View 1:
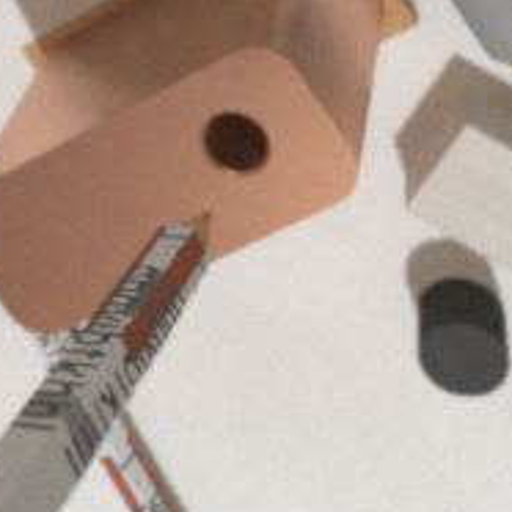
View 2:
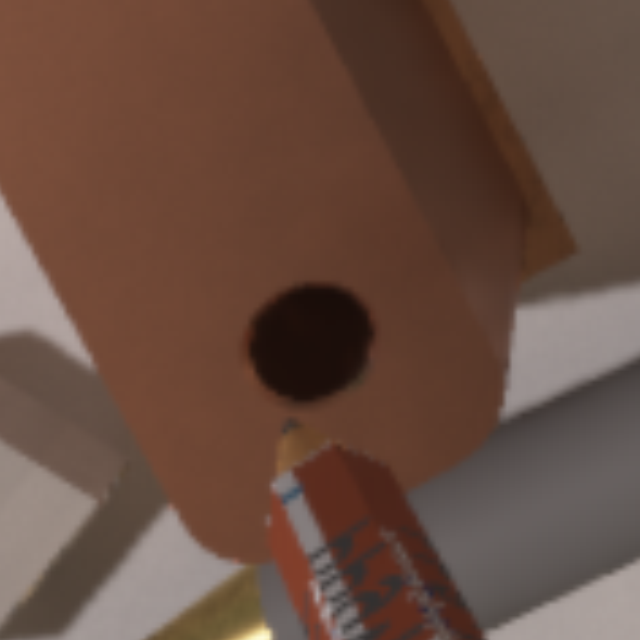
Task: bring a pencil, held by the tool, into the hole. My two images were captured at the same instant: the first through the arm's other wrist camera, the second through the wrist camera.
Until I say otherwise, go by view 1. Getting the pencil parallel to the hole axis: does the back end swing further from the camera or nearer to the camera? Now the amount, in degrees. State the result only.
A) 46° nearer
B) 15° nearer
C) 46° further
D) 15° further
D

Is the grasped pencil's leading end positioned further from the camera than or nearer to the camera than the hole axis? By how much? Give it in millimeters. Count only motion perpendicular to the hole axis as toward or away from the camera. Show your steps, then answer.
View 1: leading end at (208, 214), hole at (234, 144)
View 2: leading end at (289, 424), hole at (311, 346)
Let g be the gap along the axis, d the offset away from view 1's camera, and s the offset to the right in view 1
s ≈ -0.5 mm
In view 1 it looks 9.6 mm out along the axis: 0.56 g + 0.83 d = 9.6
In view 2 it looks 0.5 mm across the axis (right is positive): -0.99 d - 0.11 s = 0.5
Solving: g = 17.8 mm, d = -0.4 mm
Final answer: 0.4 mm nearer

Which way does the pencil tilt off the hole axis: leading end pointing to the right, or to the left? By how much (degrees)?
6° right

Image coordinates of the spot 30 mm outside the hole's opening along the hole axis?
(192, 277)

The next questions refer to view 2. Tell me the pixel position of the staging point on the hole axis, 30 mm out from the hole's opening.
(255, 495)

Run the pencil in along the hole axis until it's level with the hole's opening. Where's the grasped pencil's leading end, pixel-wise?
(320, 341)

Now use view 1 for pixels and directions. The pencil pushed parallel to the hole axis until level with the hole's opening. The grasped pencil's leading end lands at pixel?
(232, 140)
